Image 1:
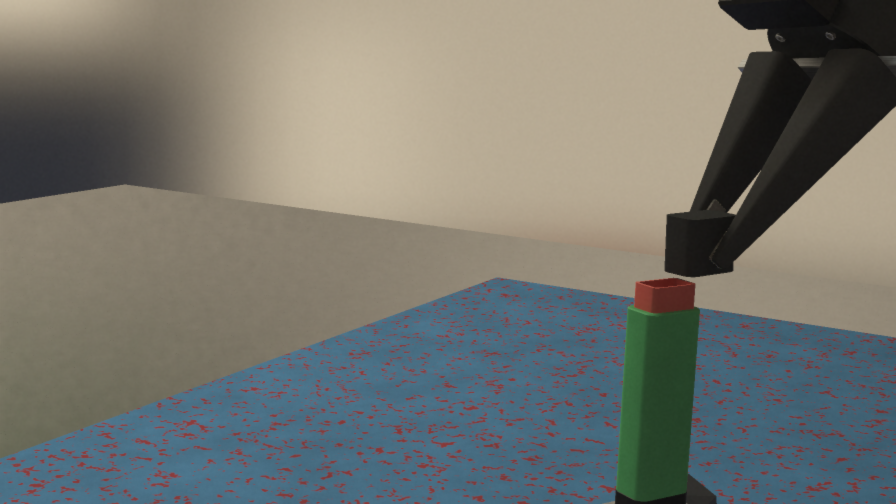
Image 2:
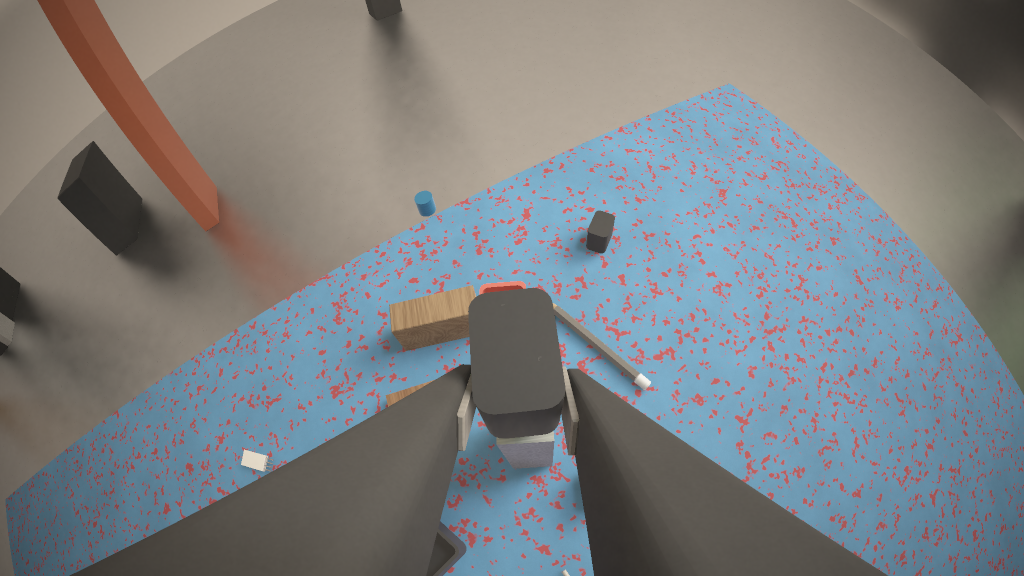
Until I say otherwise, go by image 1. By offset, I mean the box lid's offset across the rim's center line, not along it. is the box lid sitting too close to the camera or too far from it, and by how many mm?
too far from the camera, 18.3 mm
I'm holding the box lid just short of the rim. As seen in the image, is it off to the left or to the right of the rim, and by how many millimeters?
To the right, 14.4 mm
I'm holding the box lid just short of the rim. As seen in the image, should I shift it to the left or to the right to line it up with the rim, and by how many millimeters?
To the left, 14.4 mm
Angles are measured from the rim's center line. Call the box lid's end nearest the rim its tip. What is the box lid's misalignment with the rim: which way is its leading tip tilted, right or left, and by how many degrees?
Right, 2 degrees
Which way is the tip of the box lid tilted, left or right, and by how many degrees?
Right, 2 degrees
